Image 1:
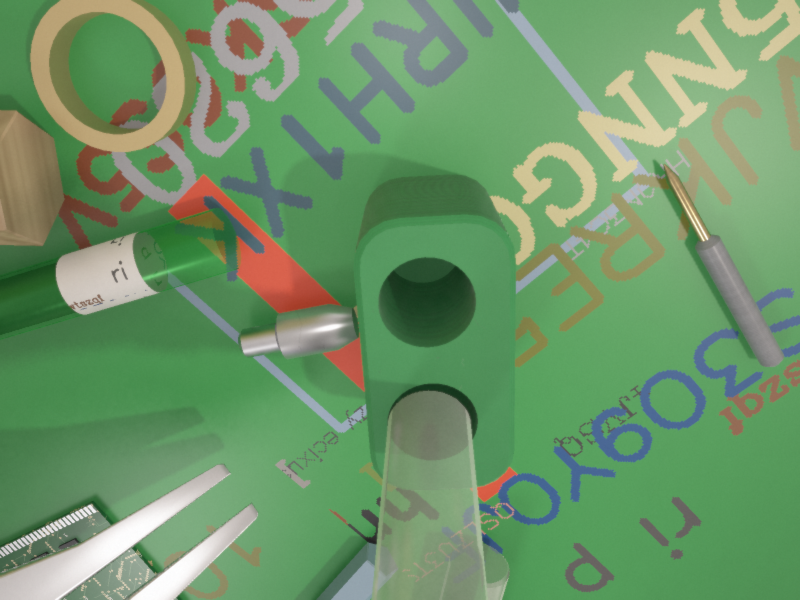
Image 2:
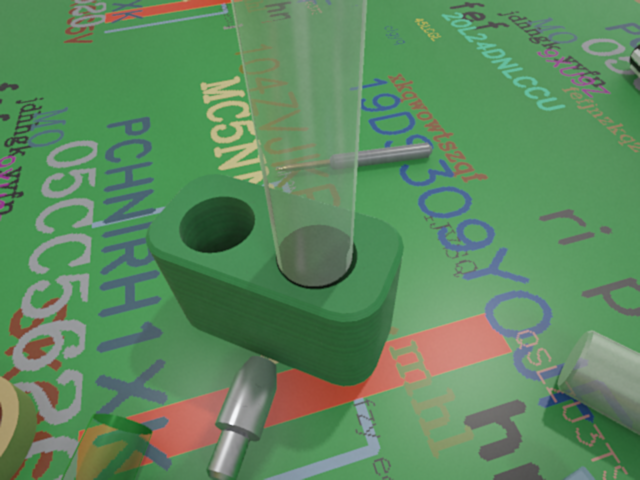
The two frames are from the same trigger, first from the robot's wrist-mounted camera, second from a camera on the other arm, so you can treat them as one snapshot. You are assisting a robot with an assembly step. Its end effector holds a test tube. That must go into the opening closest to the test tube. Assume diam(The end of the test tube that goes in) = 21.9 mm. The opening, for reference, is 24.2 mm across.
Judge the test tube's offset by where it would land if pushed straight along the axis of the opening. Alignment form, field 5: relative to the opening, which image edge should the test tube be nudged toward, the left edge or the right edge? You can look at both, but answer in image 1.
Right edge

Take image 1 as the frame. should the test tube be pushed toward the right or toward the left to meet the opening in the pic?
toward the right

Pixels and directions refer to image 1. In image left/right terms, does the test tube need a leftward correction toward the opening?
No

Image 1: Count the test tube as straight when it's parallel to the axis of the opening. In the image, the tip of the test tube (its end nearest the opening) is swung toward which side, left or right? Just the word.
right

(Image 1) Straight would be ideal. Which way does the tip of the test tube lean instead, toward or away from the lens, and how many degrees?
Toward the lens, 2°
